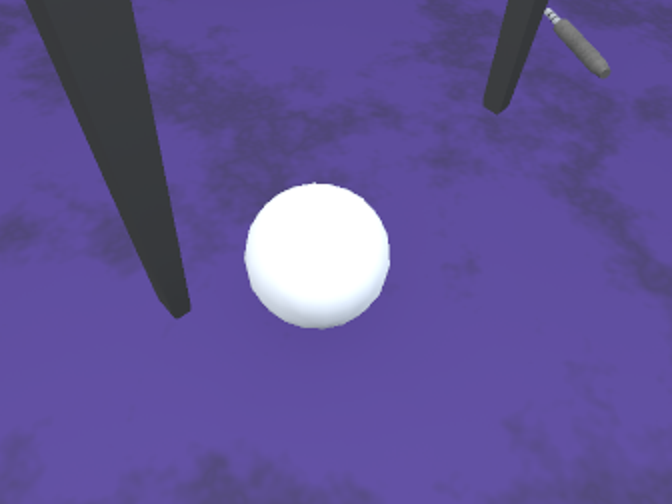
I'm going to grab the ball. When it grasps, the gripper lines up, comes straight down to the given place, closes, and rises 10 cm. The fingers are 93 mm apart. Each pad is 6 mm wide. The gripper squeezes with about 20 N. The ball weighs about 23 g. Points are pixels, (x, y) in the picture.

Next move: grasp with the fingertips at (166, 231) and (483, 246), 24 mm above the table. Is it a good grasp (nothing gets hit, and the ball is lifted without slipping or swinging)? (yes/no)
yes
